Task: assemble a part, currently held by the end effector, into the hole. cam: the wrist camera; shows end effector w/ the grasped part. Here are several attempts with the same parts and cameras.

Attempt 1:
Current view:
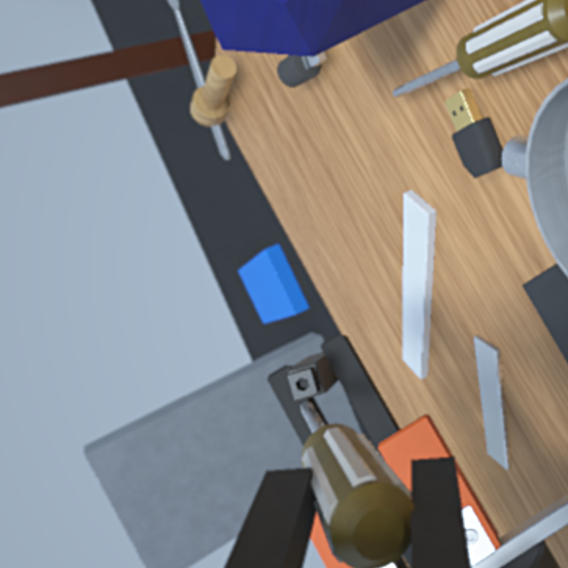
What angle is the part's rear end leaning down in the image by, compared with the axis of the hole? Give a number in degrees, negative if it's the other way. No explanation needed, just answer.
-0.2

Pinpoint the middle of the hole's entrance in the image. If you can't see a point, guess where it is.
(302,384)

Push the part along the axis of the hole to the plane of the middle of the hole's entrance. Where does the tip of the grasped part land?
(307,406)

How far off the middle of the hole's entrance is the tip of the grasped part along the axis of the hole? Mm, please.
1.4 mm

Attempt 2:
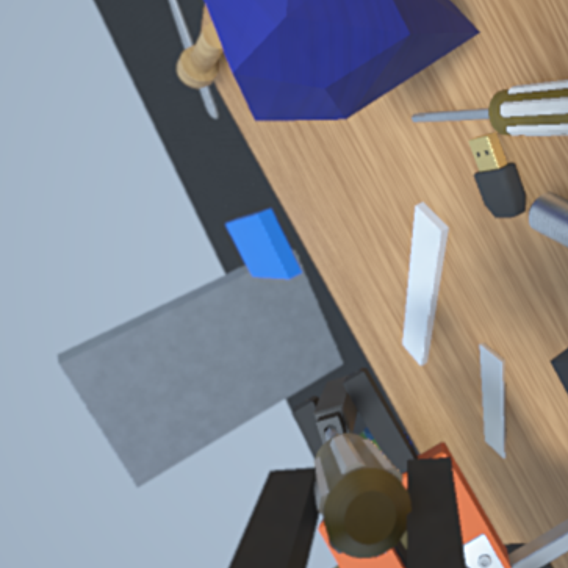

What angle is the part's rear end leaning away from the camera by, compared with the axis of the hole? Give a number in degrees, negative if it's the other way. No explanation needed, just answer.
-18.0

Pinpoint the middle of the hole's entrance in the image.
(330,430)

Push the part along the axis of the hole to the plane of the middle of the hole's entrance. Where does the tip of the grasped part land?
(334,423)

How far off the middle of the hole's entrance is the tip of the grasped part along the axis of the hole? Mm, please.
8.8 mm

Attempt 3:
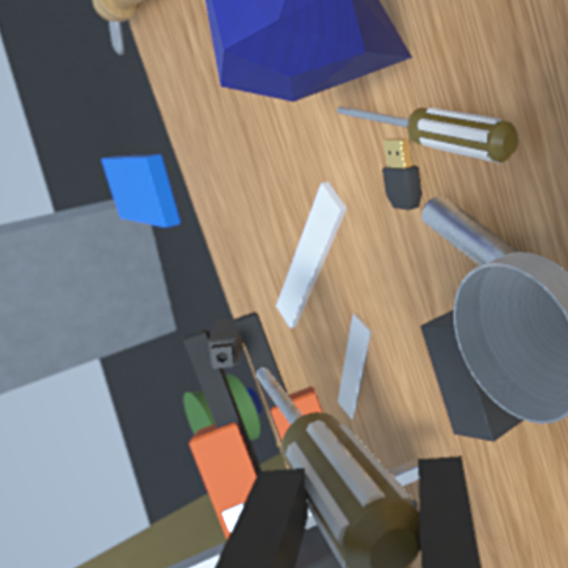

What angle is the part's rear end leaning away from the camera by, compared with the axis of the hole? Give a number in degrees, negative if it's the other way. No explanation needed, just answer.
-4.5

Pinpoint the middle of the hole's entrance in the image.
(222,357)

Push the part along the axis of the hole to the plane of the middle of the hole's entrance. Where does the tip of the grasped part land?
(267,325)

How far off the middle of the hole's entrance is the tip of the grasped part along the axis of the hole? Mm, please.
55.4 mm

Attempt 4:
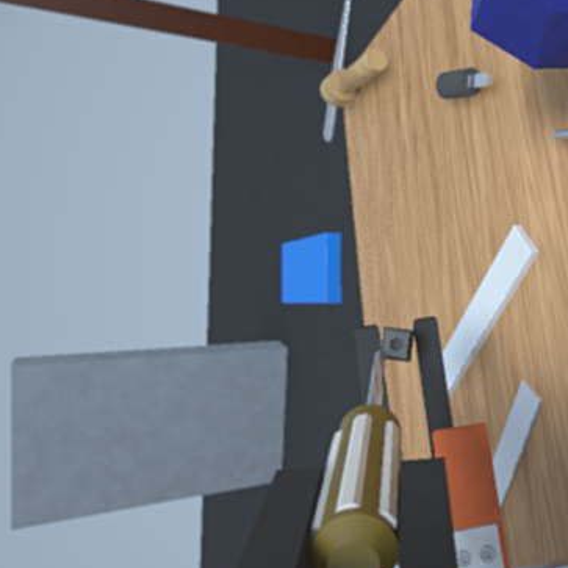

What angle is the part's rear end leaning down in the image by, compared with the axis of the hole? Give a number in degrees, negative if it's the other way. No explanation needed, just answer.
+17.4

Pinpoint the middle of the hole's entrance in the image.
(396,344)

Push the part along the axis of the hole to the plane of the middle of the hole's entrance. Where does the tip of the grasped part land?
(381,355)

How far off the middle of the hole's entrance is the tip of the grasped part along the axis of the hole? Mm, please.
Can't tell exactly from nearly end-on: probably 0 to 7 mm. A look from the side would help.

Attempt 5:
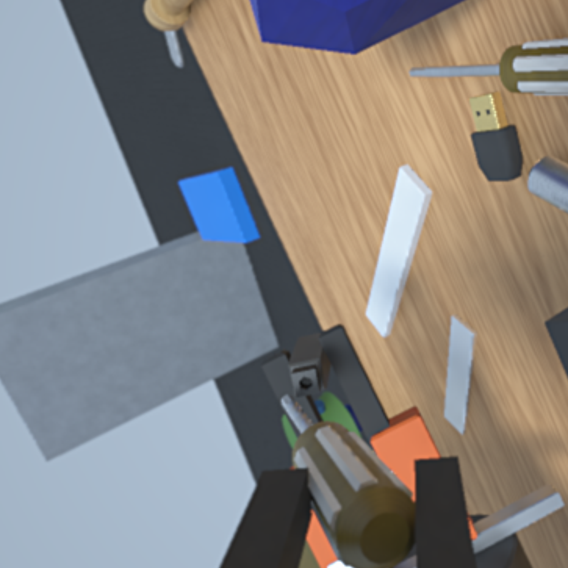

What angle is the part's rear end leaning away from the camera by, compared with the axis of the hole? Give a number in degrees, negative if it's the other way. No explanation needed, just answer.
-11.7

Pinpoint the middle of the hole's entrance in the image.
(305,383)

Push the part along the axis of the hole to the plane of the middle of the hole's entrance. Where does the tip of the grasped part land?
(288,396)

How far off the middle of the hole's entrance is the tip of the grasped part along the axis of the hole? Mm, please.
3.2 mm

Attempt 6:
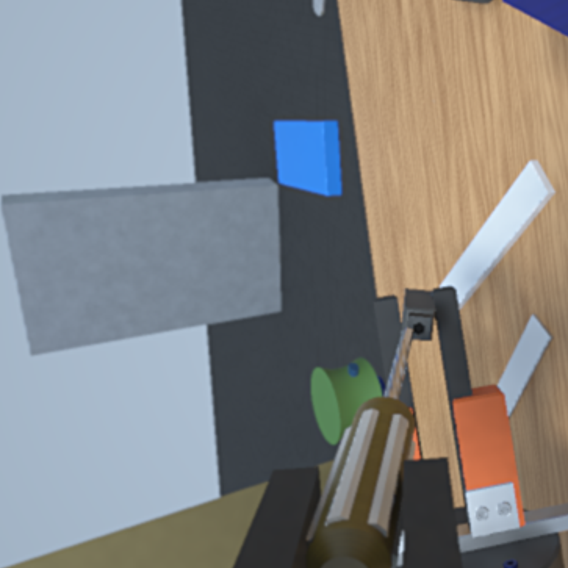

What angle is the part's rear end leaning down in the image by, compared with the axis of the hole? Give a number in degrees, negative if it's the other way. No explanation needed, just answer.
+7.1

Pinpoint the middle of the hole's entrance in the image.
(418,328)

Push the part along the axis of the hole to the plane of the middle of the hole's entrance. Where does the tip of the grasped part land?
(407,328)

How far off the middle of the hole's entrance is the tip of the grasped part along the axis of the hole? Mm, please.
Can't tell exactly from nearly end-on: probably 0 to 9 mm. A look from the side would help.
